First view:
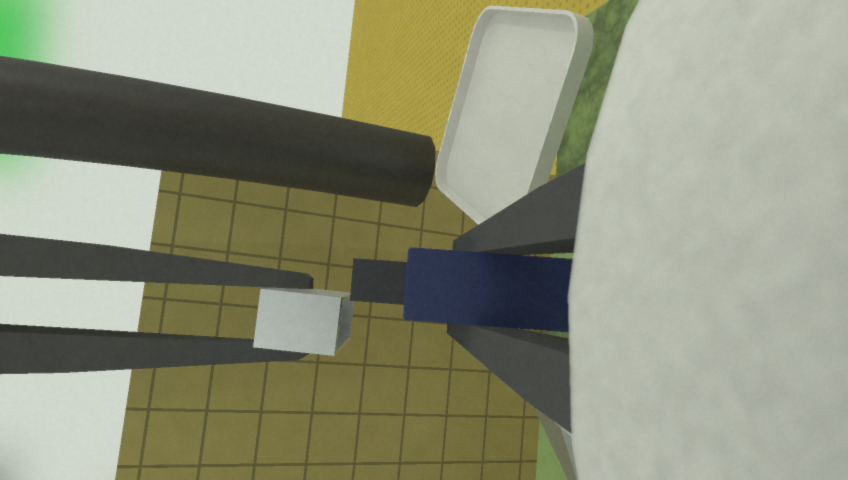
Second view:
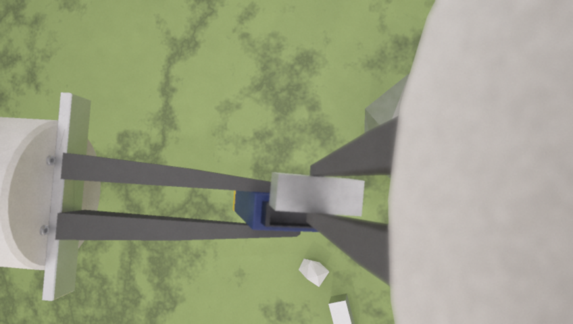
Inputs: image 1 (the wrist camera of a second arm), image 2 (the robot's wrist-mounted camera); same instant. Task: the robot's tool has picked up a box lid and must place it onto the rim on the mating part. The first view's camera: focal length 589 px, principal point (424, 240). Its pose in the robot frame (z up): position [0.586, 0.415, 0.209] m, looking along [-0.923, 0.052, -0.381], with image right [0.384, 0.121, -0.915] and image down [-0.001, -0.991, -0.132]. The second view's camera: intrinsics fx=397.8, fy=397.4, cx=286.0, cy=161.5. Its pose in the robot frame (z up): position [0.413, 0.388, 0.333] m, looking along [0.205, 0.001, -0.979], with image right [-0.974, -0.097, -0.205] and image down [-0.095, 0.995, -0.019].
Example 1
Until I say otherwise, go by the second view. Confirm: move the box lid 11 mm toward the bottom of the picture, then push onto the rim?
Not yet. Tilt the box lid's rear end 2.7 degrees toward the top of the picture and 2.4 degrees to the far side, pivoting on its leading end. Then make that move, and guide it straight on.
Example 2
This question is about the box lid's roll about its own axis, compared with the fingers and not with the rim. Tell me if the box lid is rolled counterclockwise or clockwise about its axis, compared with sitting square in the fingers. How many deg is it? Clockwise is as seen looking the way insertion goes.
0.2 degrees clockwise
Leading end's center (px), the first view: (346, 321)
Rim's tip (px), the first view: (359, 280)
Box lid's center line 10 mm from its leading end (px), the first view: (308, 316)
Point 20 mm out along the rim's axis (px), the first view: (283, 274)
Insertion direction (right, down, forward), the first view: [1.00, 0.07, -0.03]
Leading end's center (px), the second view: (309, 191)
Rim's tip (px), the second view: (300, 216)
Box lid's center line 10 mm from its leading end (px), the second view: (315, 193)
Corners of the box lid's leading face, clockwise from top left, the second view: (271, 172), (348, 178), (345, 210), (269, 204)
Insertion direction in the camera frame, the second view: [-0.22, 0.03, 0.98]
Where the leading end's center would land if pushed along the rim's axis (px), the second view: (307, 191)
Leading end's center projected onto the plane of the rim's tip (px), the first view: (357, 321)
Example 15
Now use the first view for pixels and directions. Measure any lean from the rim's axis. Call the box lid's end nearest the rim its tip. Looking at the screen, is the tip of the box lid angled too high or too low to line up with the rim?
Too low
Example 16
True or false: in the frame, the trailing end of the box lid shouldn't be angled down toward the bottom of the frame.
False
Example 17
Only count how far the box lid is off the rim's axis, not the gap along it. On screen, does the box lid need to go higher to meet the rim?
Yes
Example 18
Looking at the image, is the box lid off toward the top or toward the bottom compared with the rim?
It's off toward the bottom of the image.
